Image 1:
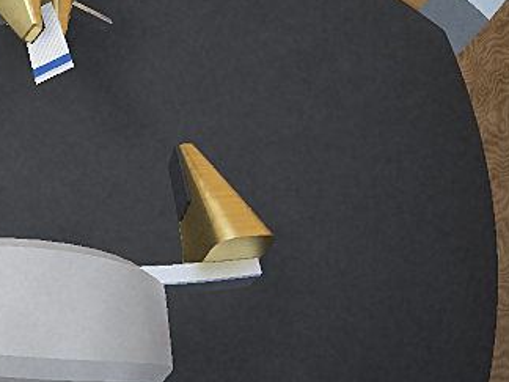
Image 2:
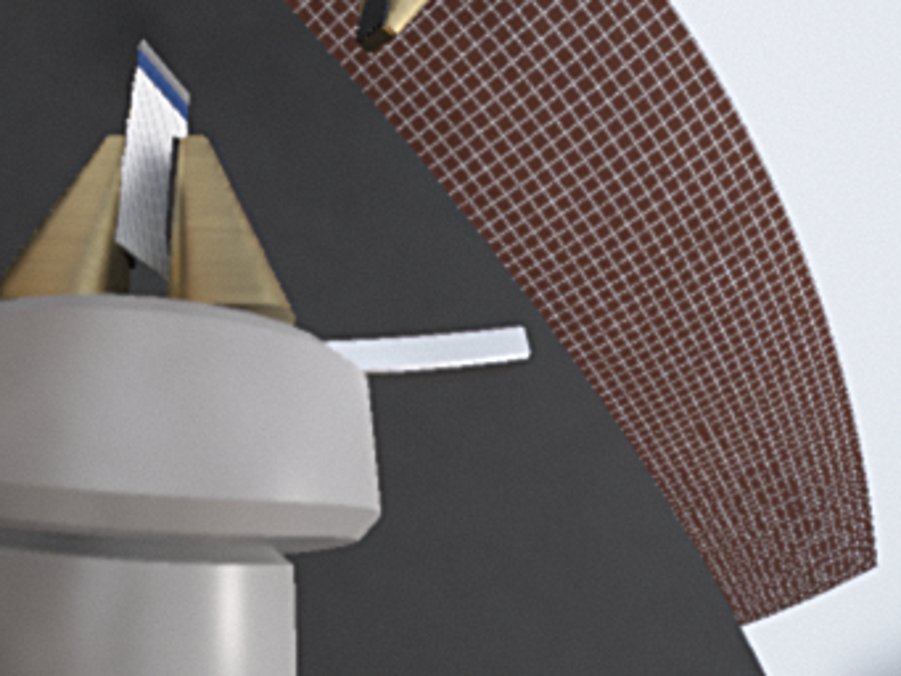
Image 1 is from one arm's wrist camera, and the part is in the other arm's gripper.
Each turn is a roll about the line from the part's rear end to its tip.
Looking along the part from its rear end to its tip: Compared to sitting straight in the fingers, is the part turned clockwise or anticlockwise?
anticlockwise
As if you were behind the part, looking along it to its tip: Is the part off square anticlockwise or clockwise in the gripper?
anticlockwise
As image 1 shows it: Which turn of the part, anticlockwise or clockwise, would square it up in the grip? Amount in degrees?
anticlockwise, 29.5°
